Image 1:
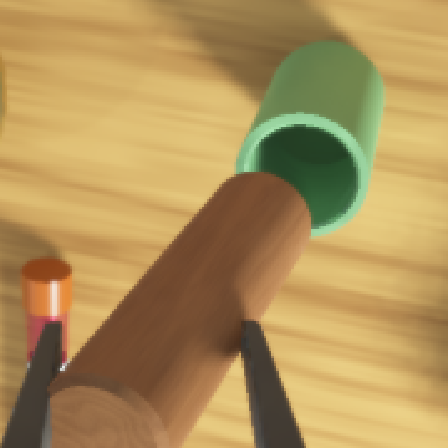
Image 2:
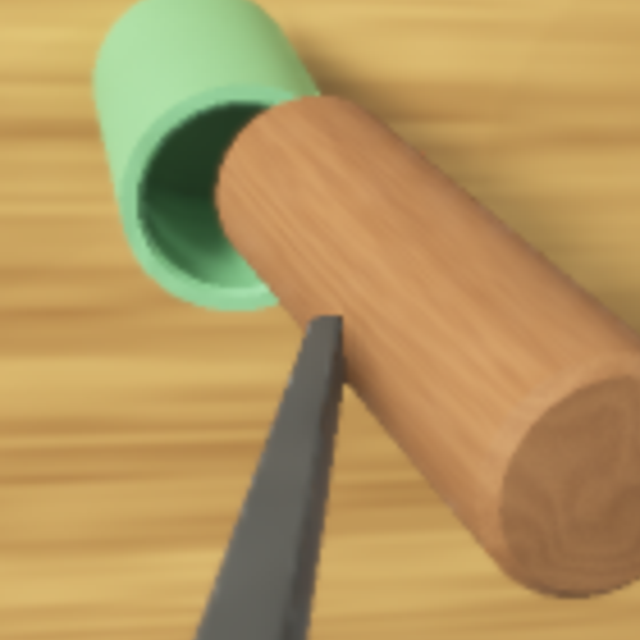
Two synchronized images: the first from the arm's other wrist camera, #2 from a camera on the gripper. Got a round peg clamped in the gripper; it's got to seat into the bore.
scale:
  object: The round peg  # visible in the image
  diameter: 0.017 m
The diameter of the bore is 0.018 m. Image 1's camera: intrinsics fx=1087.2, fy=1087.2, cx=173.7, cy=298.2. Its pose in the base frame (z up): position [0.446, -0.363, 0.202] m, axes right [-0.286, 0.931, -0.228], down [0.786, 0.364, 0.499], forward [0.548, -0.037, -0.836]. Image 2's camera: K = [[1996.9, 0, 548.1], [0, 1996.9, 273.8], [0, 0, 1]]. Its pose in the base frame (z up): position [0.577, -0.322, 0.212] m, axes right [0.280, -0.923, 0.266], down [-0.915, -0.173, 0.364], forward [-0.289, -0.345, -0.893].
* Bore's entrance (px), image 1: x=301, y=177
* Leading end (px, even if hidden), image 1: x=262, y=217
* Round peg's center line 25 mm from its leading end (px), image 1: x=208, y=291
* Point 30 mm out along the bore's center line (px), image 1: x=273, y=264
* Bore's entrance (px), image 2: x=242, y=200
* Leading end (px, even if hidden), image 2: x=308, y=185
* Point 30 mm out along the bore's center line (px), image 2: x=291, y=326
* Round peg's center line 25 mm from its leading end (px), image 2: x=406, y=283
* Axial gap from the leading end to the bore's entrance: 8.4 mm
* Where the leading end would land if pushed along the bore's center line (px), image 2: x=293, y=155
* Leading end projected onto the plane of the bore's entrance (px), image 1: x=270, y=195
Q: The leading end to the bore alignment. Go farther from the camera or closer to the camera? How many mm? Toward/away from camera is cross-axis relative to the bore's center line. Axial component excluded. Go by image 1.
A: 5.0 mm closer
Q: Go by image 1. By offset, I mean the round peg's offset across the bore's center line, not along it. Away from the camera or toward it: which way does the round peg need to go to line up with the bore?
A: toward
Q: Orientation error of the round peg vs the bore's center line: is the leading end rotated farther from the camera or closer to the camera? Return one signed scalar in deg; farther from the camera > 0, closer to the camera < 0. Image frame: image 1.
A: -2
